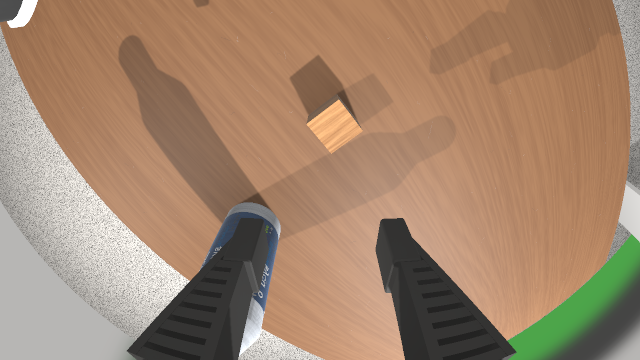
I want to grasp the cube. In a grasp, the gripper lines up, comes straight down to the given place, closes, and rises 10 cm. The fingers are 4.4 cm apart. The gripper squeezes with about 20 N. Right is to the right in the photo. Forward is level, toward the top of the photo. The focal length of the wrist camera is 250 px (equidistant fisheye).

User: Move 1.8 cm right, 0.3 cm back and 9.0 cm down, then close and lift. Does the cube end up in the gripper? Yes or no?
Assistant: No
